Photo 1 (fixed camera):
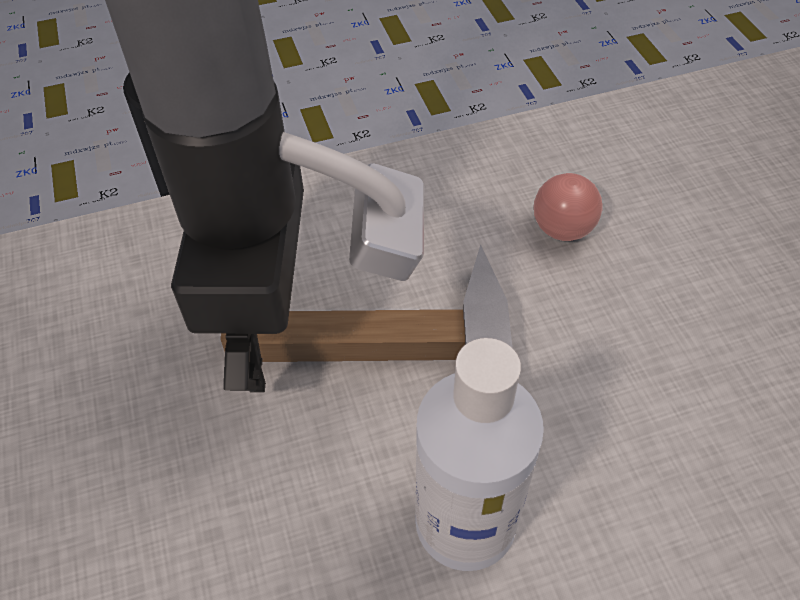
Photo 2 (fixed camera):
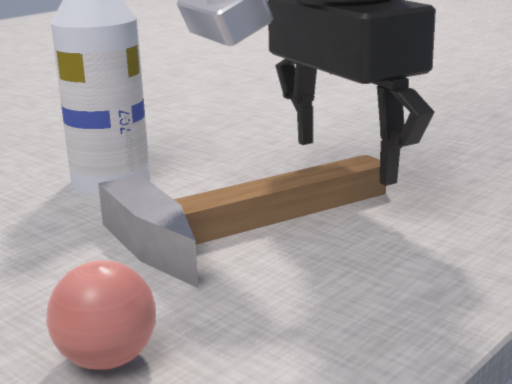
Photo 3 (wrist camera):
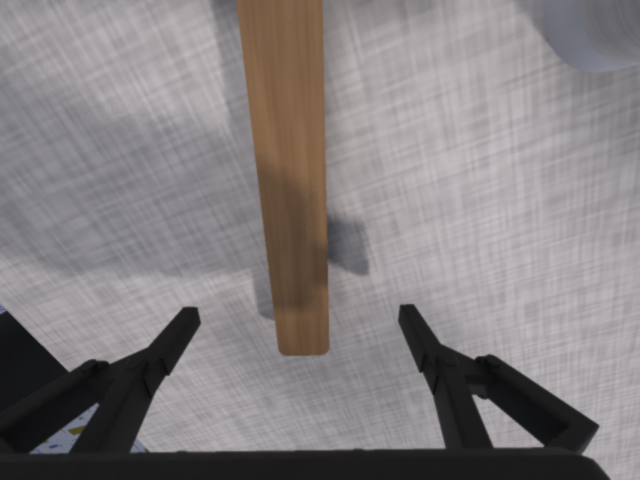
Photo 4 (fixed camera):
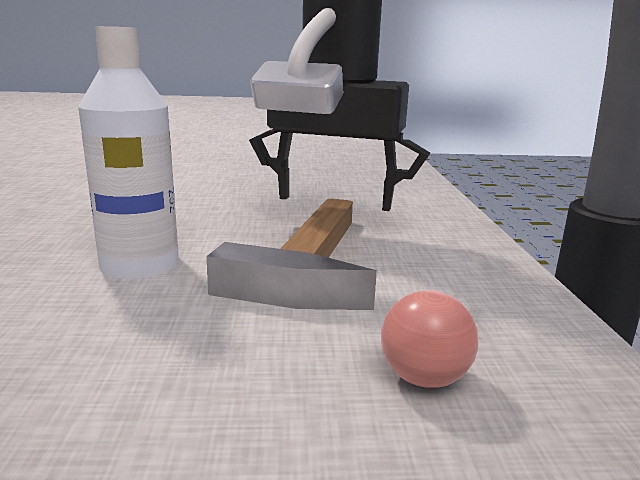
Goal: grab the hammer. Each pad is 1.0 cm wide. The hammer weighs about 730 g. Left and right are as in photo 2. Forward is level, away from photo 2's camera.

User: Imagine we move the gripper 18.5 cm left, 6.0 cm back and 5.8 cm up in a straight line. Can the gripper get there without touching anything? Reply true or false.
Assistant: false
